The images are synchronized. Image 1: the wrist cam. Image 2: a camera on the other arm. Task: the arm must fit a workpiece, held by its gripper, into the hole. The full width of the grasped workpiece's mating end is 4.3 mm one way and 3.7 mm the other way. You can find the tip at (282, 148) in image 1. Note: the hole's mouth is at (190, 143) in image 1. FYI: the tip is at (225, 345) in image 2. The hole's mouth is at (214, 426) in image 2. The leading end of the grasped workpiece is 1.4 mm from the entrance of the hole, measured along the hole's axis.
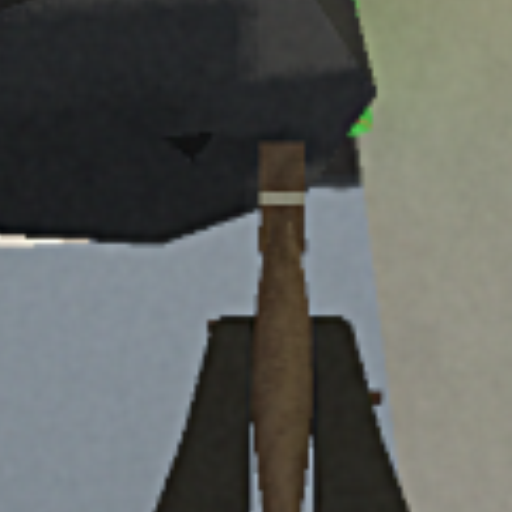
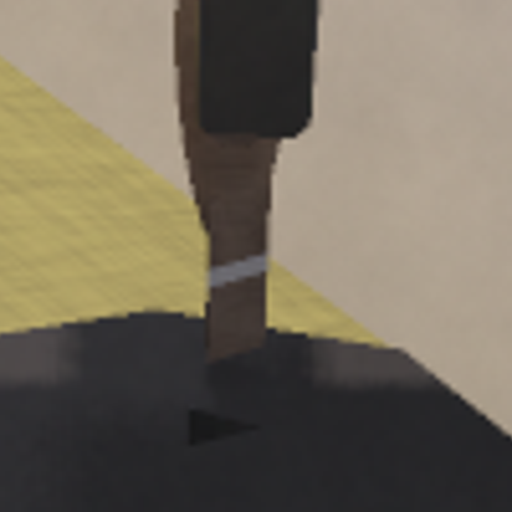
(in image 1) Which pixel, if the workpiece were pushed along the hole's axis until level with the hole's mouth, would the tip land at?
(280, 136)
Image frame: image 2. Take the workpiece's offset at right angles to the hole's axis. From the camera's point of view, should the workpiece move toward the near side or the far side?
Toward the near side.
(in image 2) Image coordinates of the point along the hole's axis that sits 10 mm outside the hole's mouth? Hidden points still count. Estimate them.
(217, 269)
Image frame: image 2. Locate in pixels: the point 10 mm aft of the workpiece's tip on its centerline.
(229, 204)
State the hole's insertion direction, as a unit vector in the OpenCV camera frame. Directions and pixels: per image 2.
[0.00, 0.87, 0.49]
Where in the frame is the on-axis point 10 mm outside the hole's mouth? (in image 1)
(200, 238)
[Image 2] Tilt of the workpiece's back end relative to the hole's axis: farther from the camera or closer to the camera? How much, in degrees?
9° closer
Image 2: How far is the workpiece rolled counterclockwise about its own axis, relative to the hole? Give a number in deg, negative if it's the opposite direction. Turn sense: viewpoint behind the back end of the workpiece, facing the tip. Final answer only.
0
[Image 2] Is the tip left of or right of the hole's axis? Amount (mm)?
1 mm right
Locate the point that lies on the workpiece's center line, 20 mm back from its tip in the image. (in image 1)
(282, 355)
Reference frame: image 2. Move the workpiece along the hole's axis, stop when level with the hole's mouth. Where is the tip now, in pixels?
(225, 365)
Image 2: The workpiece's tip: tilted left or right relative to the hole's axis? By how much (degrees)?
1° left
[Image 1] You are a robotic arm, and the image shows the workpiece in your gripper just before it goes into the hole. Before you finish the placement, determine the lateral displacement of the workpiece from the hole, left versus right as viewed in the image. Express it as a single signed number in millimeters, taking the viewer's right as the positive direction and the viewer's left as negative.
+9 mm
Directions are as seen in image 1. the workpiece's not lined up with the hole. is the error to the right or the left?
to the right
